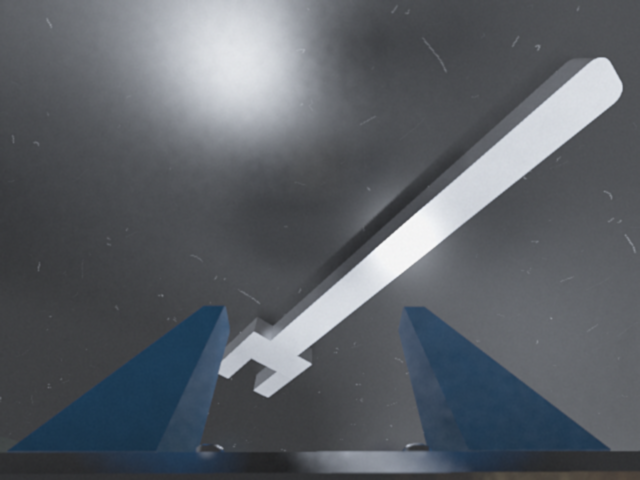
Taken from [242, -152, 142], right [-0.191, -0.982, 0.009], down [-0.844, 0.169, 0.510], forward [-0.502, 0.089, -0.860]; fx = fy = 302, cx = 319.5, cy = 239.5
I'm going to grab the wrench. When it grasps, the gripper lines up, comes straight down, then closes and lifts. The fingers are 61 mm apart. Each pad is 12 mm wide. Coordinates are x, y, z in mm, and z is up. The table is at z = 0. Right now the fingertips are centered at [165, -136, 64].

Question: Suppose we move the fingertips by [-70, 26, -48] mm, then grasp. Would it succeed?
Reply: No.

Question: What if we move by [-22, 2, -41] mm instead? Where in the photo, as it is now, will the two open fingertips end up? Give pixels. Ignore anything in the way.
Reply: [258, 290] and [378, 290]

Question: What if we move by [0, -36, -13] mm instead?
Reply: [327, 278] and [487, 279]

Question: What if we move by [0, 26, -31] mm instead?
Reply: [189, 275] and [325, 276]

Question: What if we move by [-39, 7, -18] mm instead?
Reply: [251, 350] and [380, 351]
